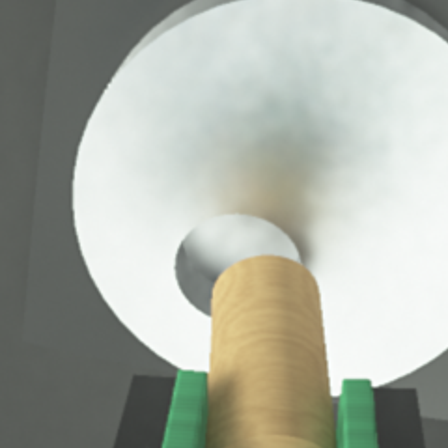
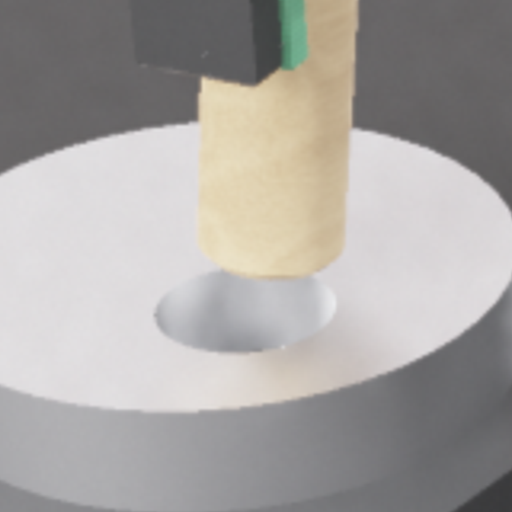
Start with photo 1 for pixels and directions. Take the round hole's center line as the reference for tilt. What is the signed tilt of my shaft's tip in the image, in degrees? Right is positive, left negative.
-4°
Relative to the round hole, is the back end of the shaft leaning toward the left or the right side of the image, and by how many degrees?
Toward the right side, 4 degrees
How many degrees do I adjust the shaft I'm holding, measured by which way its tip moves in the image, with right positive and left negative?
4°
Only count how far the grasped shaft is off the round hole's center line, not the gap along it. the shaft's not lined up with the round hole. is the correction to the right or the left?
to the left
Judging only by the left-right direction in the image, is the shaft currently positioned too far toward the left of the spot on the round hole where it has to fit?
No
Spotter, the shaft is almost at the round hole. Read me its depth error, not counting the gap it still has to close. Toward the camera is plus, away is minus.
-0.9 mm
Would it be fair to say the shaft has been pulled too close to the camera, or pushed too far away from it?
pushed
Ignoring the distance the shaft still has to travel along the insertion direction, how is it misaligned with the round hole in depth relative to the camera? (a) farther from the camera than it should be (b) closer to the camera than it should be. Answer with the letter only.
a
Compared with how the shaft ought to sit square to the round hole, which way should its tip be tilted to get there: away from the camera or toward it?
Away from the camera
